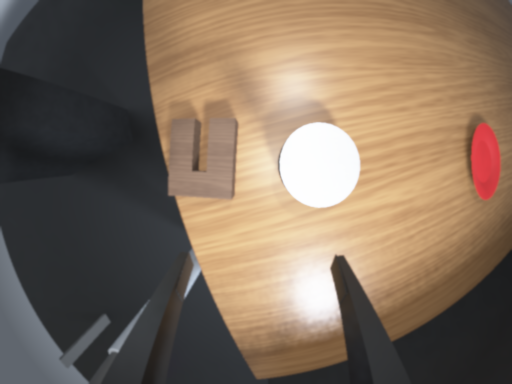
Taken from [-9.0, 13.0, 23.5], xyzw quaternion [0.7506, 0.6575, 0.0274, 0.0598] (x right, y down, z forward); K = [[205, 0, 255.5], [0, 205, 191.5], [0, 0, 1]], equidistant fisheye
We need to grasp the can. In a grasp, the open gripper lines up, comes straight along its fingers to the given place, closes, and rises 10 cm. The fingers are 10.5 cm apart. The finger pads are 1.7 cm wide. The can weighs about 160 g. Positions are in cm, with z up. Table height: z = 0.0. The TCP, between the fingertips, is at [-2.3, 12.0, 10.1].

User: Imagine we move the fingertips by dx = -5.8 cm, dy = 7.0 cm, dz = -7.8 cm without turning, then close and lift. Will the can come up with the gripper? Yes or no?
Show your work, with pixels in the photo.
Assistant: Open fingertips: [271, 166] and [364, 170]
Their height above the table: 2.4 cm
Way in: clear.
The fingers overlap it by 1.6 cm from their tips.
Width at the pads: 8.4 cm
Once gripped, the pads press on it head-on.
Weight: about 160 g
Center of mass: [317, 164]
The pads can hold that.
Answer: Yes

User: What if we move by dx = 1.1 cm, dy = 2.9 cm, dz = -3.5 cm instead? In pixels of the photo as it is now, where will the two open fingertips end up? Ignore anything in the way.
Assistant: [237, 250] and [349, 249]
